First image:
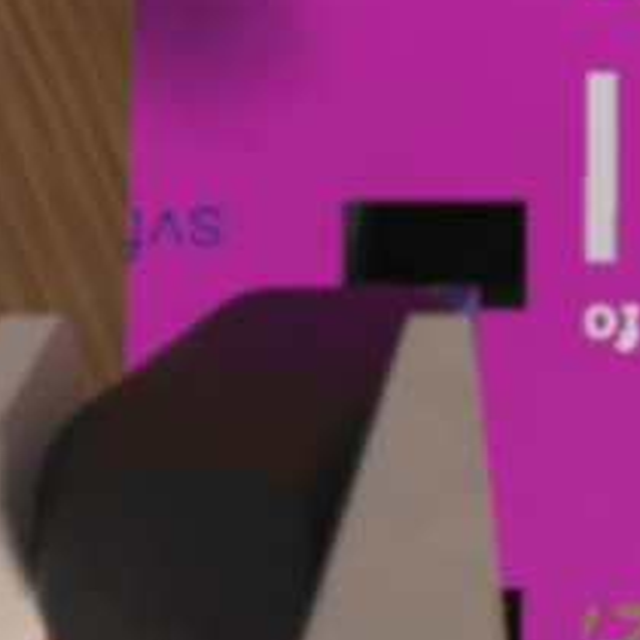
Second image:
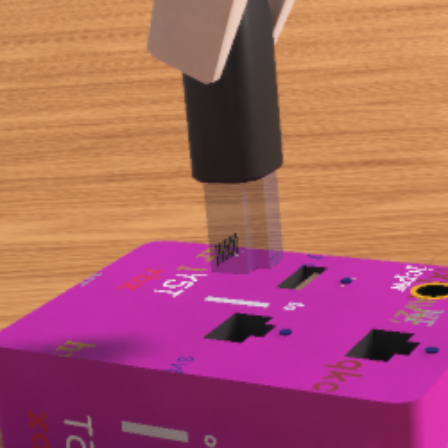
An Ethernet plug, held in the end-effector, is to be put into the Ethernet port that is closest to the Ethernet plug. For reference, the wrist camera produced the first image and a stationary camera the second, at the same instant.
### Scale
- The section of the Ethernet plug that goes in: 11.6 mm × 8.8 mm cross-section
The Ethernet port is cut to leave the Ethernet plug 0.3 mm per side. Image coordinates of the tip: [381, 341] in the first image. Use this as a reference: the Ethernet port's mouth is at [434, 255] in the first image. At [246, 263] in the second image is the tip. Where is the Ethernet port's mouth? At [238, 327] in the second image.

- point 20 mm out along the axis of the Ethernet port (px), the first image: [369, 327]
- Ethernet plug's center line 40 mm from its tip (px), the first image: [213, 534]
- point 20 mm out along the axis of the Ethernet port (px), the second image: [230, 211]
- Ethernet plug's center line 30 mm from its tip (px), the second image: [230, 78]
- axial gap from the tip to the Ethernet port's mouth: 11.8 mm
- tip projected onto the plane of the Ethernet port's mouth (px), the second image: [250, 331]
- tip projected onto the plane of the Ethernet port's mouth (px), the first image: [418, 298]
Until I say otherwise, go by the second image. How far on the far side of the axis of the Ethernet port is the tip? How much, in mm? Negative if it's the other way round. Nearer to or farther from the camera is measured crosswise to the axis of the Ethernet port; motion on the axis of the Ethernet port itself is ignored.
-2.2
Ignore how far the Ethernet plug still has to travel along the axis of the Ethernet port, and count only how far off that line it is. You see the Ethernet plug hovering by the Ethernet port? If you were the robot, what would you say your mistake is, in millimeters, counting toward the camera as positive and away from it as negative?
+2.2 mm
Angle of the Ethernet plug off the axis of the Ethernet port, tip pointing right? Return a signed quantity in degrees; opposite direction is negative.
1
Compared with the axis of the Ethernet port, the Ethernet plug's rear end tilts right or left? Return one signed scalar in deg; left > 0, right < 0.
1
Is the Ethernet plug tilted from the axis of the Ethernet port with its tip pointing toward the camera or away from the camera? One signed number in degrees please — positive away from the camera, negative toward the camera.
-2
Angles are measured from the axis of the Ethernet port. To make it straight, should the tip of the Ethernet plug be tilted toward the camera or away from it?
The tip should be tilted 2° away from the camera.
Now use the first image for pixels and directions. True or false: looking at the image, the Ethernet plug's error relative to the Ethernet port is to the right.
False
